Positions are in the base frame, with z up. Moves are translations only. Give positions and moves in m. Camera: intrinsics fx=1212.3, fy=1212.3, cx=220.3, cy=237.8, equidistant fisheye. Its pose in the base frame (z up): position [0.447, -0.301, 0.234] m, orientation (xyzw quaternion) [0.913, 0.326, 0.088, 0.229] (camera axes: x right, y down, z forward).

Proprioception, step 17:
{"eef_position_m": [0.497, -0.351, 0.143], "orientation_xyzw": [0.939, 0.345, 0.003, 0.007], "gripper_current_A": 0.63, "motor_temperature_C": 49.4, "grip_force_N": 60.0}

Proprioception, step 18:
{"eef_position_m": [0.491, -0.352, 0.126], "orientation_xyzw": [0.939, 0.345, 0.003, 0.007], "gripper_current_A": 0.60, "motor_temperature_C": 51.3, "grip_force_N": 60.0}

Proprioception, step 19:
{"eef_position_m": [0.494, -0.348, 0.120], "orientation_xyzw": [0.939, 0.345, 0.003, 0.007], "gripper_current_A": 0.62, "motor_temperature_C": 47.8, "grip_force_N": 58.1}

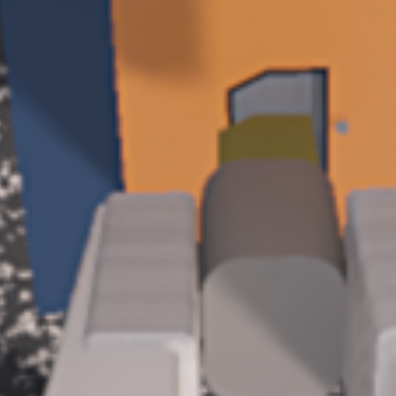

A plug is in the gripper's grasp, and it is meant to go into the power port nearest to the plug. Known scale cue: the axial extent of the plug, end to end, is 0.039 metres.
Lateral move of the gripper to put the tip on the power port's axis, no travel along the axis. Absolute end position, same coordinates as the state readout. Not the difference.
[0.496, -0.346, 0.120]

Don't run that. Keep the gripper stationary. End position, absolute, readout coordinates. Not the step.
[0.494, -0.348, 0.120]

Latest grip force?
58.1 N
